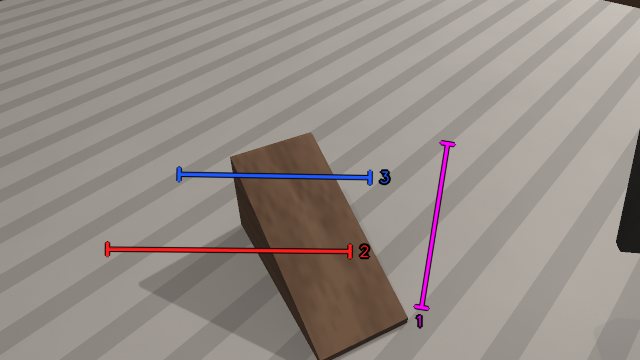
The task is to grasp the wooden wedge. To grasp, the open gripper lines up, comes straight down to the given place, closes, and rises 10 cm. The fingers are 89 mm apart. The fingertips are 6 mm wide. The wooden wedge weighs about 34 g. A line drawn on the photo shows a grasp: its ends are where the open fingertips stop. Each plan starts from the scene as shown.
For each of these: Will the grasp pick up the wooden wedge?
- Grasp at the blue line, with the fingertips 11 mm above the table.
No.
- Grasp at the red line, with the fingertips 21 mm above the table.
No.
